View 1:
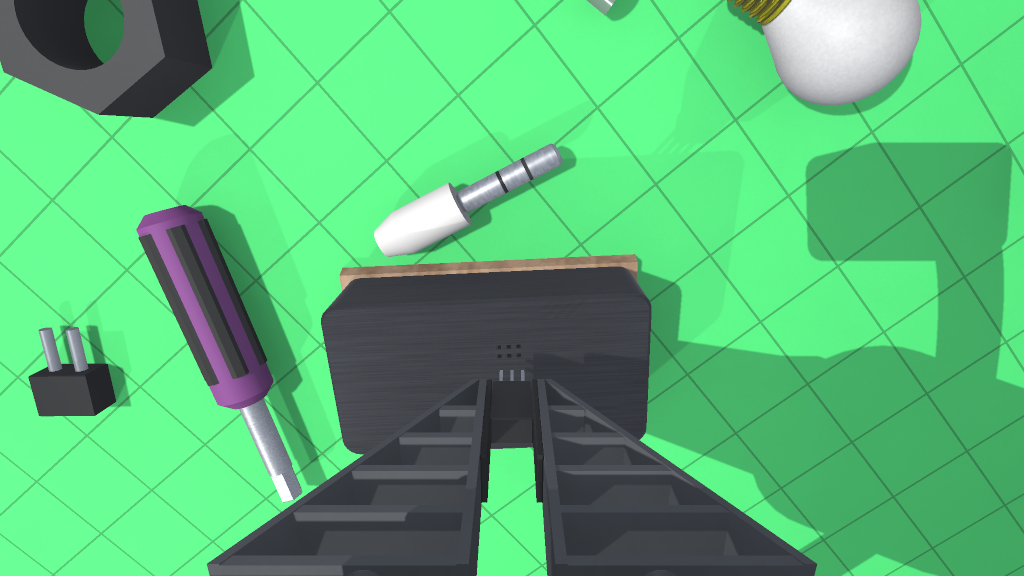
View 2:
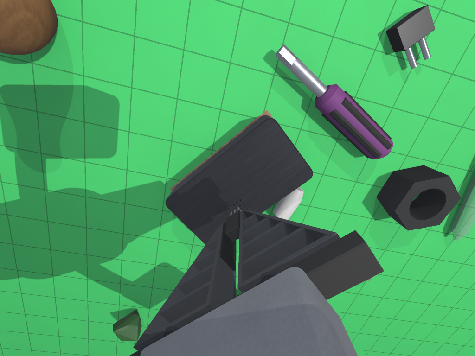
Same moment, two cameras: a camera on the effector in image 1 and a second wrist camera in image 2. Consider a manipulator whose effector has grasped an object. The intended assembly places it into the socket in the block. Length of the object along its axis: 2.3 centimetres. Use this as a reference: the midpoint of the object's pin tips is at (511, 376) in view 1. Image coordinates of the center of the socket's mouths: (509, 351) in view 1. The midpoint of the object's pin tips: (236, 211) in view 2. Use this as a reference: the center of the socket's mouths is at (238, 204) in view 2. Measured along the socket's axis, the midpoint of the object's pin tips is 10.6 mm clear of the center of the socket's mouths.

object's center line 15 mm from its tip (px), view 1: (511, 410)
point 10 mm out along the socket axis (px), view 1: (508, 370)
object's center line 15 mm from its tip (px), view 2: (236, 225)
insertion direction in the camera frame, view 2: [0.00, -0.34, 0.94]
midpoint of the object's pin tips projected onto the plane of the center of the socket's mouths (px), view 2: (236, 203)
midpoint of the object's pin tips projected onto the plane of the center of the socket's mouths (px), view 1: (511, 355)

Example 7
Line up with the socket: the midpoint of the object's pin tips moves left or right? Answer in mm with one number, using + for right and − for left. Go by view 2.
+1

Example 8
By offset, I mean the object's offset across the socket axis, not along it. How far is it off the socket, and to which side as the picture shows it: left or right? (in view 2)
1 mm to the left

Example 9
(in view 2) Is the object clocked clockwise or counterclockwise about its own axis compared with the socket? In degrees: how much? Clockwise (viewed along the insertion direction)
3 degrees clockwise

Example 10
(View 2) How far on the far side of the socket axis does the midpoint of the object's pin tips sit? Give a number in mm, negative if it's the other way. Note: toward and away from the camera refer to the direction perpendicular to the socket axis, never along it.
-1

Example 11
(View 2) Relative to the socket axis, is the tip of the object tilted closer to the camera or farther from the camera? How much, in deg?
0 degrees

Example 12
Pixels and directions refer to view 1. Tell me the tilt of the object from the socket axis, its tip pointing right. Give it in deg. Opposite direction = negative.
0
